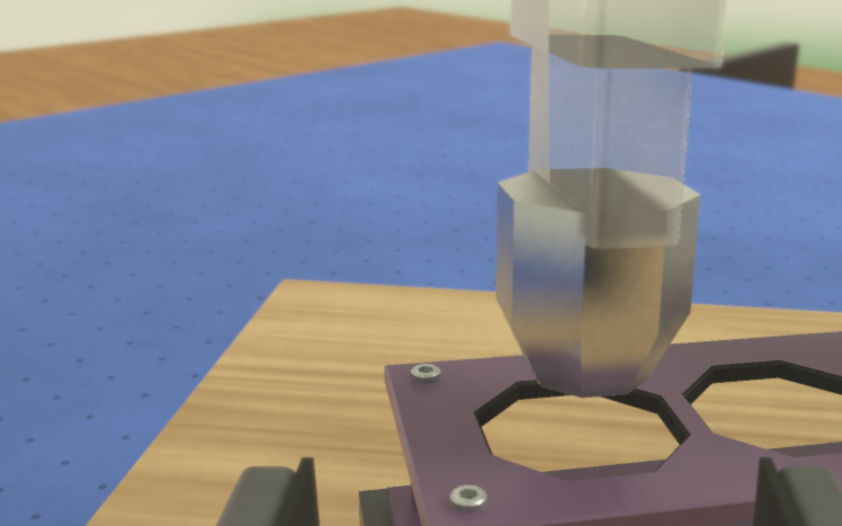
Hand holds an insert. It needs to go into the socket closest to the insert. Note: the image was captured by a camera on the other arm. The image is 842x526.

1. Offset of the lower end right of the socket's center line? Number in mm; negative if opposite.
0.6
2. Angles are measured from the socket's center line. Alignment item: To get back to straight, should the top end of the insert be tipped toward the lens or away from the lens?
The top end should be tipped 3° toward the lens.
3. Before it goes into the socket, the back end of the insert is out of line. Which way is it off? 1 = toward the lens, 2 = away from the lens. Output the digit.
2
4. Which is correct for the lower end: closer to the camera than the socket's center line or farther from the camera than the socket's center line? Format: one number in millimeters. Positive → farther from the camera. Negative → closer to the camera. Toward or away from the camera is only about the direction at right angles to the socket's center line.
-2.4
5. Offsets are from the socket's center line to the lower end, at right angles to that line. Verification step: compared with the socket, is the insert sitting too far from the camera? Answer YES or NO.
NO
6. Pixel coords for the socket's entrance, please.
x=580, y=423
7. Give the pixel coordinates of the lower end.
x=588, y=374
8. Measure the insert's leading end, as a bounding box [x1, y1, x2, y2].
[531, 353, 644, 397]
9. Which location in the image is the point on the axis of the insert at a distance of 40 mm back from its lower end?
x=604, y=61
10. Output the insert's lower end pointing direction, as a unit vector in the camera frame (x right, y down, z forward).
[-0.03, 0.93, 0.35]
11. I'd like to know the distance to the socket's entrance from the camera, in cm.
14.5 cm
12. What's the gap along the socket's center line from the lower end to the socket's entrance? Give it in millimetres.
8.7 mm
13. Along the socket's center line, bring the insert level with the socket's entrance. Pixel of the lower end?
x=584, y=432
